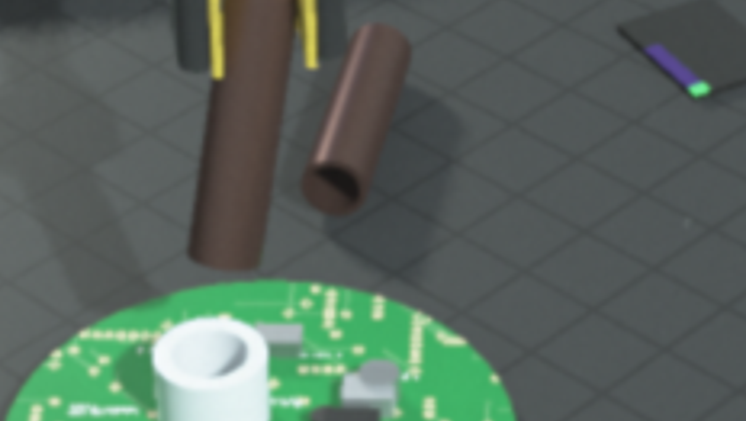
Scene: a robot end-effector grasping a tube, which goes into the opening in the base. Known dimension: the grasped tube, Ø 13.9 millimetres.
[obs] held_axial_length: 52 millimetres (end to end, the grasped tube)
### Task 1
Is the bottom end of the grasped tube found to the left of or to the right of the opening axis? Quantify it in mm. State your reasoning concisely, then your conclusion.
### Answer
Leading end at (224, 257), opening at (210, 353)
Gap along the axis ≈ 17.6 mm
Pushed straight in, it lands at (228, 334)
Its miss has a component of 19.0 px to the right
Scale that way ≈ 5.43 px/mm
Offset = 19.0 / 5.43 = 3.5 mm
=> Right, 3.5 mm
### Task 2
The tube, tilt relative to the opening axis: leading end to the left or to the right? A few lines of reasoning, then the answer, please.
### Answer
Leading end at (224, 257)
30 mm back along its center line: (246, 101)
If it were straight, that would be at (216, 121)
The difference has a component of 31.3 px to the right
At about 5.58 px/mm, that's 31.3 / 5.58 = 5.6 mm
Its top leans asin(5.6 / 30) = 11° that way, so its leading end points to the left
=> Left
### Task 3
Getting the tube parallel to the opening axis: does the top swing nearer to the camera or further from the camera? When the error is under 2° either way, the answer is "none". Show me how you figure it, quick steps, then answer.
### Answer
If it were straight, the tube would be seen about 53° from end-on
It's seen about 70° from end-on
Its top leans 70 - 53 = 17° further from the camera, so its leading end points nearer to the camera
=> Nearer
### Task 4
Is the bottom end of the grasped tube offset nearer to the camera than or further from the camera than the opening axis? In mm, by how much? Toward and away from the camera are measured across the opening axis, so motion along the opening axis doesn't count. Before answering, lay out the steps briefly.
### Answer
Leading end at (224, 257), opening at (210, 353)
Gap along the axis ≈ 17.6 mm
Pushed straight in, it lands at (228, 334)
Its miss has a component of 17.8 px further from the camera
Scale that way ≈ 3.37 px/mm
Offset = 17.8 / 3.37 = 5.3 mm
=> Further, 5.3 mm
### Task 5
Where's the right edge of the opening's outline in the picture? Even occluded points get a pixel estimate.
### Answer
(249, 351)
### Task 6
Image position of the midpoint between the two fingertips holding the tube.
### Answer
(259, 48)
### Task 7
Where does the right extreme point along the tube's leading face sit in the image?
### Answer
(261, 262)
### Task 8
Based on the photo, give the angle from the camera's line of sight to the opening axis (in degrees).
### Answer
52°
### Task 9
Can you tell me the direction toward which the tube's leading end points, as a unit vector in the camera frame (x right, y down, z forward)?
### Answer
[-0.14, 0.96, 0.22]
